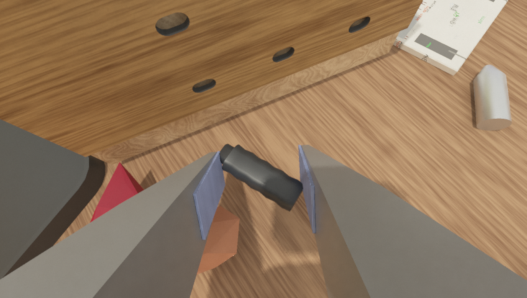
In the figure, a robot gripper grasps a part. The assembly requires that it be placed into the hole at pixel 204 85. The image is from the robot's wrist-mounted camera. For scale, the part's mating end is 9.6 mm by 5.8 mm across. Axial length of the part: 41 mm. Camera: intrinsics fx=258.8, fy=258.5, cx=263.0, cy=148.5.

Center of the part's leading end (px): (222,151)
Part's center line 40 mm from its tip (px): (295,197)
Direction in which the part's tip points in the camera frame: [-0.83, -0.49, 0.25]
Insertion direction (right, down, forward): [-0.38, -0.85, 0.35]
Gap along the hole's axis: 25.0 mm
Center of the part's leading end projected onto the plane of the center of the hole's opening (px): (206,109)
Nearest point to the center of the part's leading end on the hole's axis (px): (222,132)
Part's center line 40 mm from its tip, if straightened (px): (253,234)

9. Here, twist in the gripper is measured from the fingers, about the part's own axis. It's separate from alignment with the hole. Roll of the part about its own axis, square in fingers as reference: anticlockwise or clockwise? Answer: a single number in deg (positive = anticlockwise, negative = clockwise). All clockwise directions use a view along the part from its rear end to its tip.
-0.7

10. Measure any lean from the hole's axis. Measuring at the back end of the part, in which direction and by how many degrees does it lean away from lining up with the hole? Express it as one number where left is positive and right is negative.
-34.2°

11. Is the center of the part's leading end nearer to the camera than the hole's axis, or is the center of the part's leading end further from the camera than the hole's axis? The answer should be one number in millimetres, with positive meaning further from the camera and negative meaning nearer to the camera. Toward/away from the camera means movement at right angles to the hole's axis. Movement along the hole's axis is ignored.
18.0

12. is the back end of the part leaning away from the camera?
no

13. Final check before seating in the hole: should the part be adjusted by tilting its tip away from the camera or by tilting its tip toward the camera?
It should be adjusted by tilting its tip 2.5° toward the camera.
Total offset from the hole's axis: 18.3 mm
